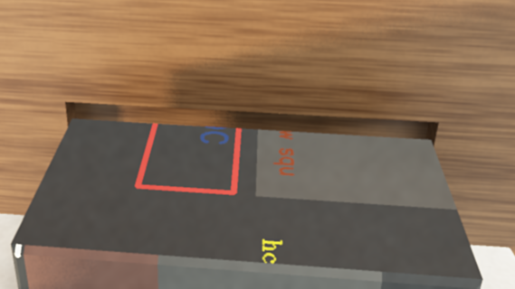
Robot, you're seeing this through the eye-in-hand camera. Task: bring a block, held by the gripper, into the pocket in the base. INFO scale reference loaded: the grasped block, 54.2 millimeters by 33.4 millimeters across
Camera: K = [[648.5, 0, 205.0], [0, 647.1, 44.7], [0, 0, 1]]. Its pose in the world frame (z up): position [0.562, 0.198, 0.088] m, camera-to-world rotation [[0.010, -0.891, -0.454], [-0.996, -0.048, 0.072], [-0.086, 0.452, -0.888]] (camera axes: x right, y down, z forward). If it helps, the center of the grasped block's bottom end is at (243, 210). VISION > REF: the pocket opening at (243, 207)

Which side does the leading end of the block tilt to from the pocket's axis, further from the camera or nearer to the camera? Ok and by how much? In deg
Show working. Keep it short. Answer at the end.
If it were straight, the block would be seen about 41° from end-on
It's seen about 41° from end-on
Its tail end leans 41 - 41 = 0°
=> 0°

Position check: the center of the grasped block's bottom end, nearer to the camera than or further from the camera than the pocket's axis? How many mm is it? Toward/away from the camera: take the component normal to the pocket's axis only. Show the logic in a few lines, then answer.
Leading end at (243, 210), pocket at (243, 207)
Gap along the axis ≈ 8.0 mm
Pushed straight in, it lands at (245, 179)
Its miss has a component of 27.8 px nearer to the camera
Scale that way ≈ 4.43 px/mm
Offset = 27.8 / 4.43 = 6.3 mm
=> 6.3 mm nearer

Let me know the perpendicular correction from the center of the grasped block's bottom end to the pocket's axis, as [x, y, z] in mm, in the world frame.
[-6.3, 0.1, 0.0]

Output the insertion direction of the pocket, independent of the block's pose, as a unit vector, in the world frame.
[0.00, 0.00, -1.00]

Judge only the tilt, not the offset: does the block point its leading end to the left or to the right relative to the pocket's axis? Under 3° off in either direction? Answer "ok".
ok

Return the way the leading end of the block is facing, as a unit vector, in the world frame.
[0.00, 0.00, -1.00]

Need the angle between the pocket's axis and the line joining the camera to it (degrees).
41

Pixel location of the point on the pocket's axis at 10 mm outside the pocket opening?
(241, 248)

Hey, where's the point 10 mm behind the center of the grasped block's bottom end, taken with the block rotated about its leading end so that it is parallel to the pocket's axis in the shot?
(241, 255)

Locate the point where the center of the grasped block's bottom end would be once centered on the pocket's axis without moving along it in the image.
(242, 239)

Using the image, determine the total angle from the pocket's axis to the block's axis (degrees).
0

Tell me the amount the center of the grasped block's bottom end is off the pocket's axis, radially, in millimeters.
6.3
